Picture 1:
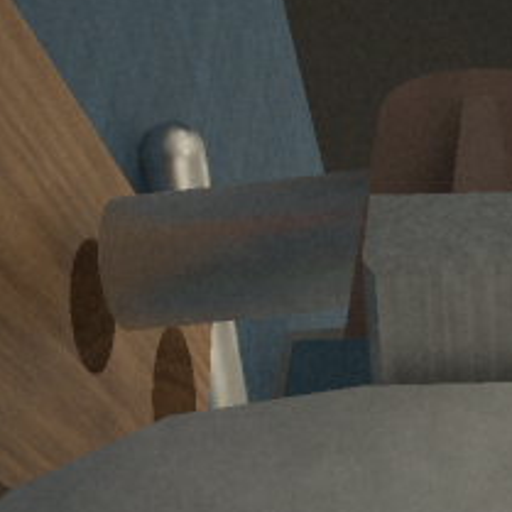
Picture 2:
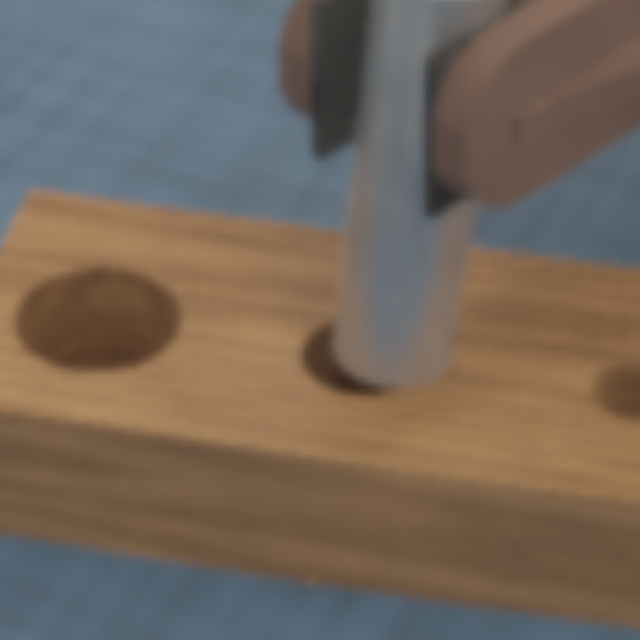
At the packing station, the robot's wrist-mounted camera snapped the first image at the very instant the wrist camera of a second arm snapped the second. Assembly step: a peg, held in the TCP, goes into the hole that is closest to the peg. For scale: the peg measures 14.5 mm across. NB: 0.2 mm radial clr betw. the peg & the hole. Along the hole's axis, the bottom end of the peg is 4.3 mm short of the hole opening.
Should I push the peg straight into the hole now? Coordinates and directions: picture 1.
No. Swing the peg's tail end 2° toward the bottom of the picture and 3° further from the camera, pivoting on its tip. Move the peg 4.3 mm toward the bottom of the picture and 2.5 mm further from the camera. Then guide it straight in.
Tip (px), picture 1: [124, 264]
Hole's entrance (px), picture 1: [93, 306]
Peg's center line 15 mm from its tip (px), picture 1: [260, 249]
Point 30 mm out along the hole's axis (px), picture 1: [367, 289]
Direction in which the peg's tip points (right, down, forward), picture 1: [-0.99, 0.10, 0.08]
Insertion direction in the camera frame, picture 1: [-1.00, 0.06, 0.02]
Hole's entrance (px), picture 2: [361, 356]
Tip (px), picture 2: [392, 347]
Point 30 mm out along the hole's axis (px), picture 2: [370, 150]
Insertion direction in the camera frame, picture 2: [-0.02, 0.84, 0.54]
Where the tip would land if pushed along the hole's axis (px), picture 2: [391, 375]
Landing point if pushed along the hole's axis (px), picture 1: [83, 266]
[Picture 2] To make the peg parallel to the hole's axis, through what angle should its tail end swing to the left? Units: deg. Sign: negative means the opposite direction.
4
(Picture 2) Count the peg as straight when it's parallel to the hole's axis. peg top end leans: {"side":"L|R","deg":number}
{"side":"R","deg":4}
